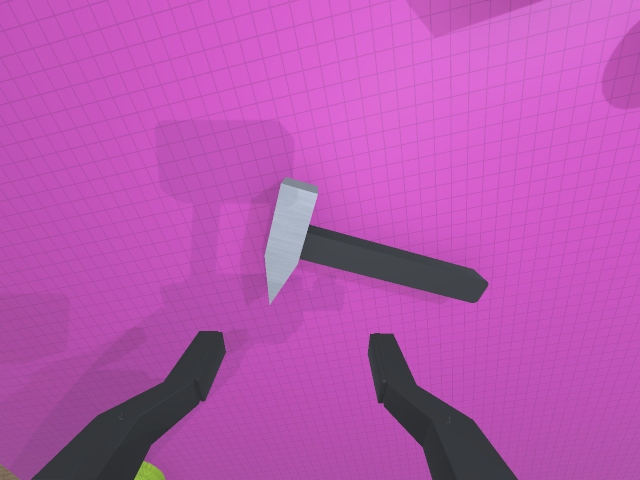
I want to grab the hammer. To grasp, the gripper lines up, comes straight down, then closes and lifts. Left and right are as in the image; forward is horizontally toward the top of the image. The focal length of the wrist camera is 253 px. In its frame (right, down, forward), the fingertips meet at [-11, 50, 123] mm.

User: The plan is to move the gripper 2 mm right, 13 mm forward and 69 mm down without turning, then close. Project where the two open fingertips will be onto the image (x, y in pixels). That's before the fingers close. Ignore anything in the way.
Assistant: [257, 254] and [355, 255]

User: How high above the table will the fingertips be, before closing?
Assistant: 22 mm

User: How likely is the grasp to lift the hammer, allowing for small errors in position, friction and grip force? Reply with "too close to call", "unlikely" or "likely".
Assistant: too close to call

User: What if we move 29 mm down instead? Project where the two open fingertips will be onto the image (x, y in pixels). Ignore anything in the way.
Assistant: [241, 303] and [359, 305]

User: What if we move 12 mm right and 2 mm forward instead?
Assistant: [248, 338] and [393, 340]

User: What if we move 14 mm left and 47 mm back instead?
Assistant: [212, 405] and [337, 406]
